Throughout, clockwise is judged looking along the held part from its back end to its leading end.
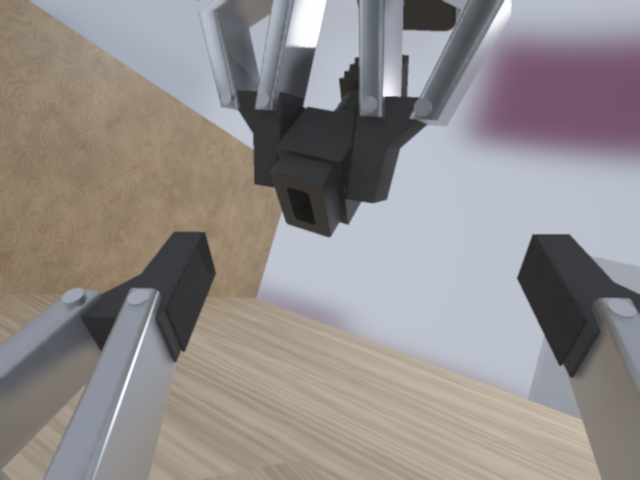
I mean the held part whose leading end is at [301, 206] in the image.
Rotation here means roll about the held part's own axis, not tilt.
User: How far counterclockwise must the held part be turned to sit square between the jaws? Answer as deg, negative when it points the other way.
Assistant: -5
